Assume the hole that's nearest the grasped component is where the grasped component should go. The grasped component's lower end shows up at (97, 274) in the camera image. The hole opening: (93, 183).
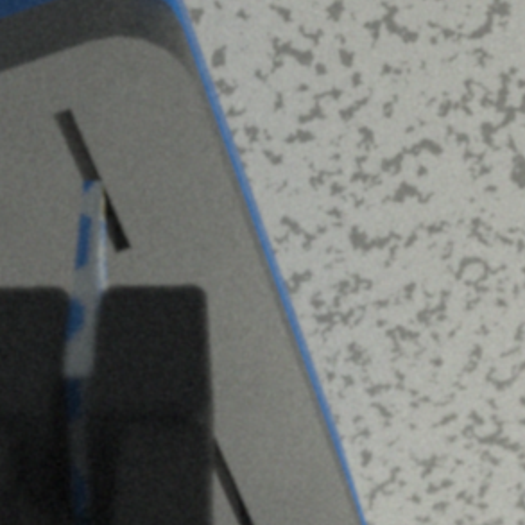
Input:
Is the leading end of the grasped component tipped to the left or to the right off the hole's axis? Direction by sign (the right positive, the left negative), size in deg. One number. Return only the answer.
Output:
1.4

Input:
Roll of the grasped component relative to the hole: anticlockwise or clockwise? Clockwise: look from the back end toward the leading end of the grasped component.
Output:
Clockwise

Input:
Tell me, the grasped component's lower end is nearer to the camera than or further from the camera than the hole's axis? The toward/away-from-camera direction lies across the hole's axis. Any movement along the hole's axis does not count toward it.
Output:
Nearer

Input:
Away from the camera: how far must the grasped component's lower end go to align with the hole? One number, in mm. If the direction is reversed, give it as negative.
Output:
5.3
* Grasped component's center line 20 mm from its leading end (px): (90, 393)
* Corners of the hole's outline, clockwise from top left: (52, 114), (70, 108), (131, 247), (115, 253)
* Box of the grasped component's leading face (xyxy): [83, 179, 109, 361]
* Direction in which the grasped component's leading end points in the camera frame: [-0.08, -0.42, 0.91]
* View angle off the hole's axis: 29.1 degrees

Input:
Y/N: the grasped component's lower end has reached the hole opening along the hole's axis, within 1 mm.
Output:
No
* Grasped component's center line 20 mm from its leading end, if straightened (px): (95, 397)
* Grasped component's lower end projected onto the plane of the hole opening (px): (98, 150)
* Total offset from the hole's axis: 5.4 mm
